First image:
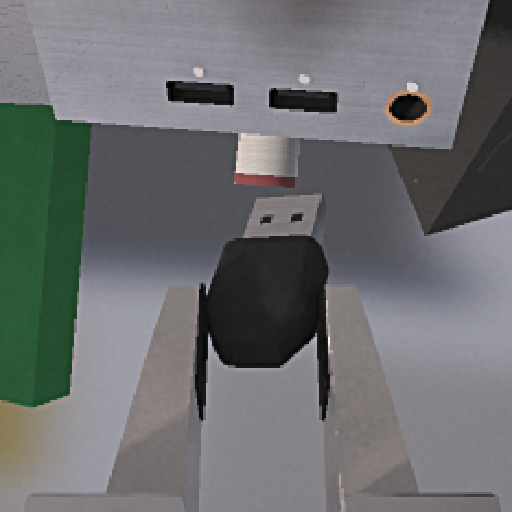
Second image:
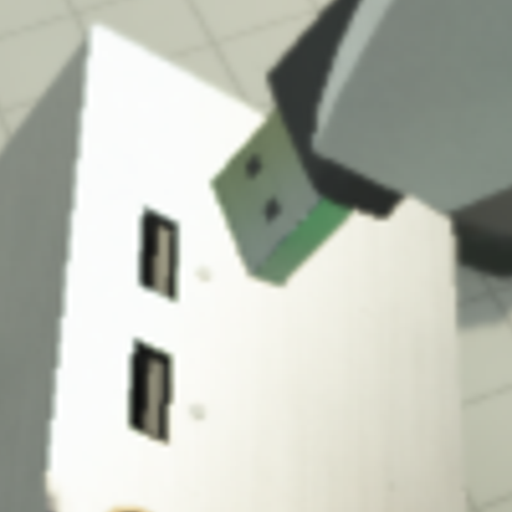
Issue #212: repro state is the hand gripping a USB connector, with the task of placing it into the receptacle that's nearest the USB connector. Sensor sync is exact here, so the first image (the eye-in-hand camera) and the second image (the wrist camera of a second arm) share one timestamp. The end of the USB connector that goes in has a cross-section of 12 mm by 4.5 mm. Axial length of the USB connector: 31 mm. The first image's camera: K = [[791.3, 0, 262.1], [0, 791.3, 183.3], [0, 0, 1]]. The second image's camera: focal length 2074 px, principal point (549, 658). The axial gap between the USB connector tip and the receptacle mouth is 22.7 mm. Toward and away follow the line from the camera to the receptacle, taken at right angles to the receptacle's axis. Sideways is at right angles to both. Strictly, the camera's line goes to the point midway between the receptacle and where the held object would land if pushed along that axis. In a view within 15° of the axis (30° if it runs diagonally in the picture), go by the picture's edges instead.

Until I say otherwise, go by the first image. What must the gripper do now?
Swing the USB connector's back end 7.3 degrees right and 4.2 degrees to the far side, pivoting on its tip. Turn it 18.9 degrees clockwise, as seen from its back end. Move the USB connector 3.5 mm to the near side. Then guide it straight in.
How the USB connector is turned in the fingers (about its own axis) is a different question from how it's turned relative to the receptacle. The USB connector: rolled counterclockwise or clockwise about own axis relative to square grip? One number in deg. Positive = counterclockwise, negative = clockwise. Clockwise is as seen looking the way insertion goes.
17.9
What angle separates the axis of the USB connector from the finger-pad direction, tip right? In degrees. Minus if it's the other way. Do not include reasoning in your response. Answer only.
13.1
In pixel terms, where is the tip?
(292, 204)
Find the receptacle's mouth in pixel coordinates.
(303, 100)
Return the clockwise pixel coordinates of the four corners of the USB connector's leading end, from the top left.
(255, 197), (322, 192), (329, 212), (263, 216)
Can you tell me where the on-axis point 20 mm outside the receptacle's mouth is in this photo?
(295, 179)
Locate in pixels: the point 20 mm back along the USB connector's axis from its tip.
(266, 294)
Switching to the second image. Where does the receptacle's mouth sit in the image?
(150, 390)
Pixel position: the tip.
(243, 236)
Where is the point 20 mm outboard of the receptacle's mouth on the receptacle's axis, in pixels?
(259, 271)
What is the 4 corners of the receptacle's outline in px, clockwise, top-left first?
(130, 333), (175, 353), (170, 448), (123, 428)
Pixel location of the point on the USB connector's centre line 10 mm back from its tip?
(310, 163)
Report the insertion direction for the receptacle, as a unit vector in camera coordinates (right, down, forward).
[-0.63, 0.48, 0.61]
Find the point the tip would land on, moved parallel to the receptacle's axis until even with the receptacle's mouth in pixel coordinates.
(119, 374)
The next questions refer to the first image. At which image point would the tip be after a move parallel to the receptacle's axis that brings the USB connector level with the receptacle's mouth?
(301, 114)
